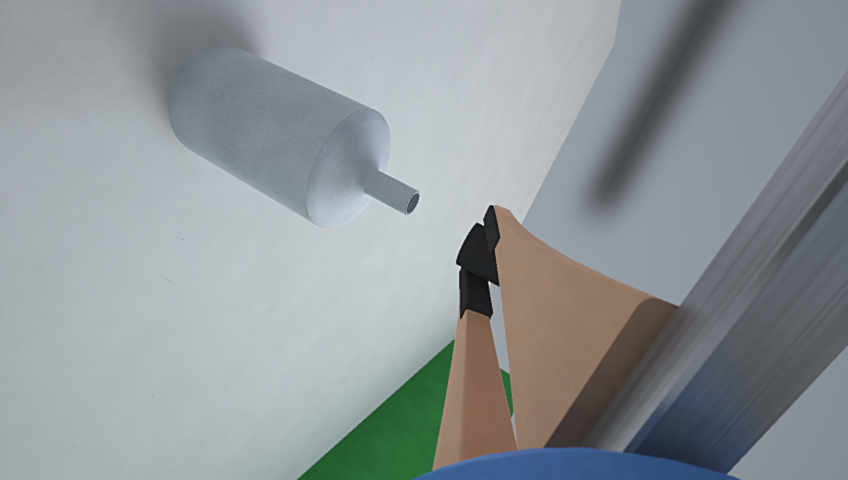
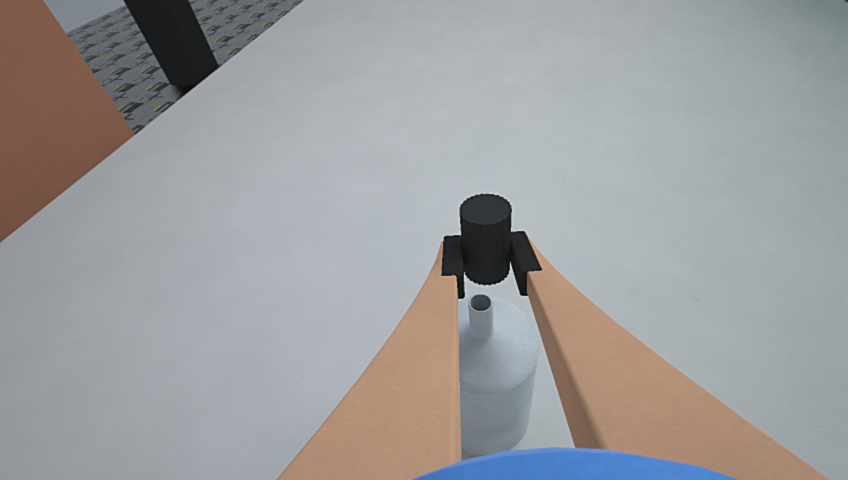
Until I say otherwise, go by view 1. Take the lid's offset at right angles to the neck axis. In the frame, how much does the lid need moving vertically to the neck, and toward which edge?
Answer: 3.7 mm, toward the top edge

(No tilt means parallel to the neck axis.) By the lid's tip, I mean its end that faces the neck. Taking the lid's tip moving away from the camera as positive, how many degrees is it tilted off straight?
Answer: -4°

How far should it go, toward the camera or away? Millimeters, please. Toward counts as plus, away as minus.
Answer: -3.5 mm
